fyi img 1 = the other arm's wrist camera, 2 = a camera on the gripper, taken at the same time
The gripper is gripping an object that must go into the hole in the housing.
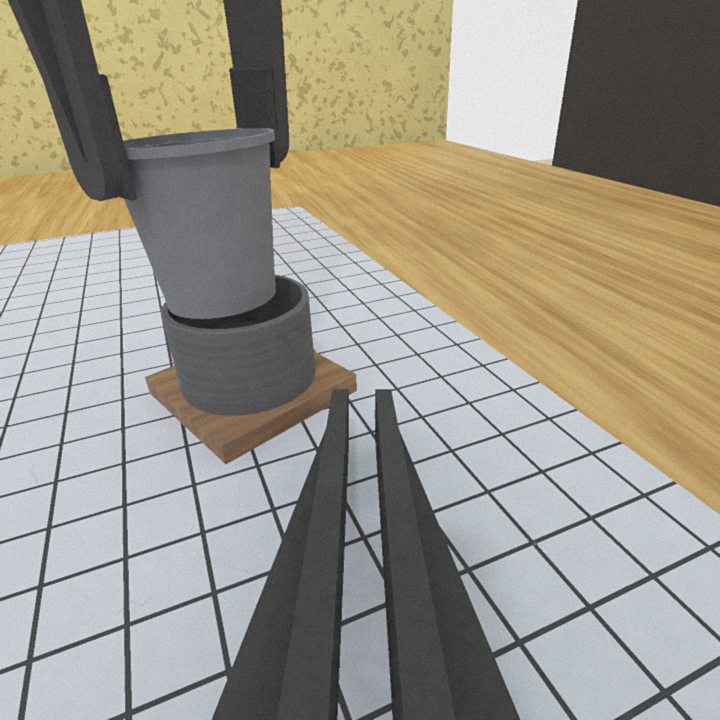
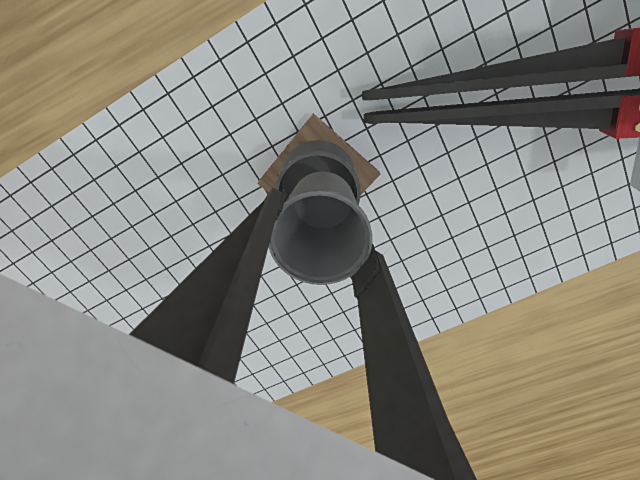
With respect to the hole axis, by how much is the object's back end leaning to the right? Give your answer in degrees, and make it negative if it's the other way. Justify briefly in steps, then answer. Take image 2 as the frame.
Leading end at (322, 201)
30 mm back along its center line: (320, 228)
If it were straight, that would be at (322, 225)
The difference has a component of 1.7 px to the left
At about 2.41 px/mm, that's 1.7 / 2.41 = 0.7 mm
Its back end leans asin(0.7 / 30) = 1° that way, so its leading end points to the right
=> -1
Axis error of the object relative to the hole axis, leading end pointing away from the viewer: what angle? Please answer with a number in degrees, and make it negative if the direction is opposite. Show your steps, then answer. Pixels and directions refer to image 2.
If it were straight, the object would be seen about 20° from end-on
It's seen about 22° from end-on
Its back end leans 22 - 20 = 2° away from the viewer, so its leading end points toward the viewer
=> -2
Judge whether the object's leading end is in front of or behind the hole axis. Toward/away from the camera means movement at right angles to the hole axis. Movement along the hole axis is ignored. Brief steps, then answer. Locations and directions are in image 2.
Image 2: leading end at (322, 201), hole at (317, 194)
Image 1: leading end at (222, 296), hole at (236, 298)
Let g be the gap along the axis, d the offset away from image 2's camera, and s the offset to the right in image 2
s ≈ 2.5 mm
In image 2 it looks 3.1 mm out along the axis: 0.32 g + 0.95 d - 0.02 s = 3.1
In image 1 it looks 1.1 mm out along the axis: 0.92 g + 0.15 d - 0.35 s = 1.1
Solving: g = 1.7 mm, d = 2.7 mm
=> behind
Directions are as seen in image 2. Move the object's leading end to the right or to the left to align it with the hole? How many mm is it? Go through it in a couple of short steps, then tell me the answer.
Leading end at (322, 201), hole at (317, 194)
Gap along the axis ≈ 1.7 mm
Pushed straight in, it lands at (322, 200)
Its miss has a component of 5.2 px to the right
Scale that way ≈ 2.06 px/mm
Offset = 5.2 / 2.06 = 2.5 mm
=> left, 2.5 mm
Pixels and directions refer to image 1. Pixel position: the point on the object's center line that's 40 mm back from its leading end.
(189, 143)
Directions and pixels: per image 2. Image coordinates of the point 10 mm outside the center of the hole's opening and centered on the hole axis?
(317, 201)
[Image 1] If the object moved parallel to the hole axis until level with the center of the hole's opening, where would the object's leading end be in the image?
(223, 302)
